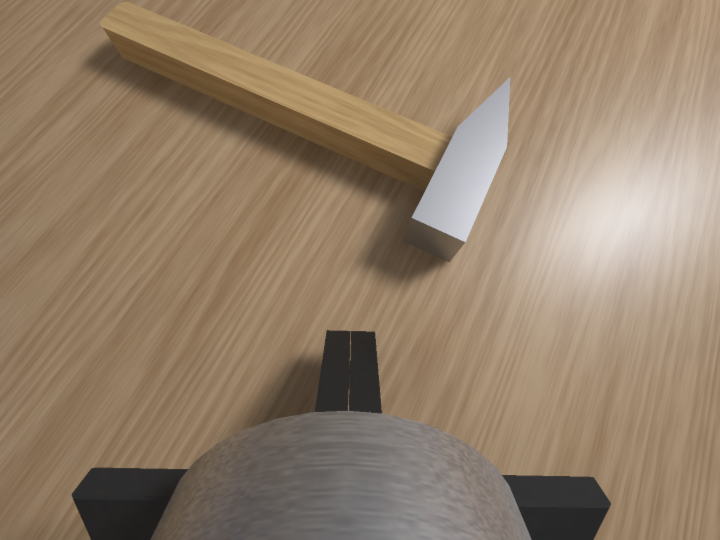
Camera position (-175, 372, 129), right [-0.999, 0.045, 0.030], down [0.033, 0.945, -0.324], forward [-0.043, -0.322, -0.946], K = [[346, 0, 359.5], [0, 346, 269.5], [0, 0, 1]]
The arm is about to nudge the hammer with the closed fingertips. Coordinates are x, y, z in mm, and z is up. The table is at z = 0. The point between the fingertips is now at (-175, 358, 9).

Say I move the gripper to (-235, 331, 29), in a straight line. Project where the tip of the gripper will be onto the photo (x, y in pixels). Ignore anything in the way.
(532, 245)

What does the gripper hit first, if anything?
Nothing

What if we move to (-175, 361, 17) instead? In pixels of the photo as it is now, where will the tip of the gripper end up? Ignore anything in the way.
(350, 352)
